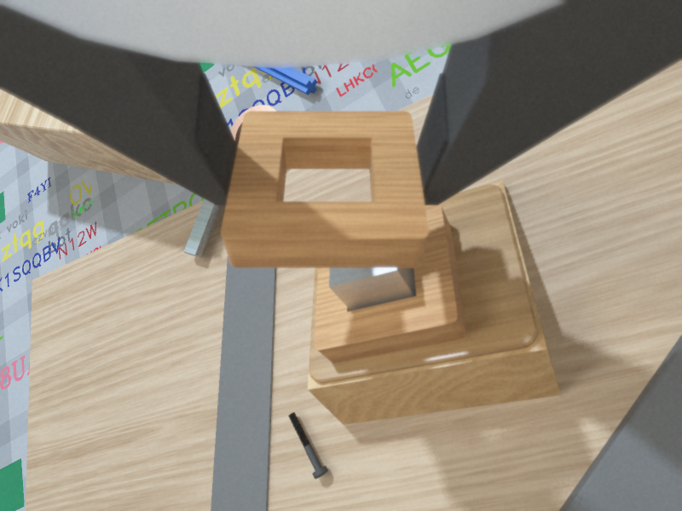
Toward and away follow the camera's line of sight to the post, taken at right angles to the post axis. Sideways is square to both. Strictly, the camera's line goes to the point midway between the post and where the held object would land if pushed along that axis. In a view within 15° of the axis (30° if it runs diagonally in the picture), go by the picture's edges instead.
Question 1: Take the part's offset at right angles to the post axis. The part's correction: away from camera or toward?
Away from the camera.

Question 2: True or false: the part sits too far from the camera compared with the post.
False

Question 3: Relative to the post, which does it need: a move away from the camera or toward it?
away

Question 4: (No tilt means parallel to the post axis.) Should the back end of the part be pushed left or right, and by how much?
Left, 23°

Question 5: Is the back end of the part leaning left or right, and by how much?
Right, 23°
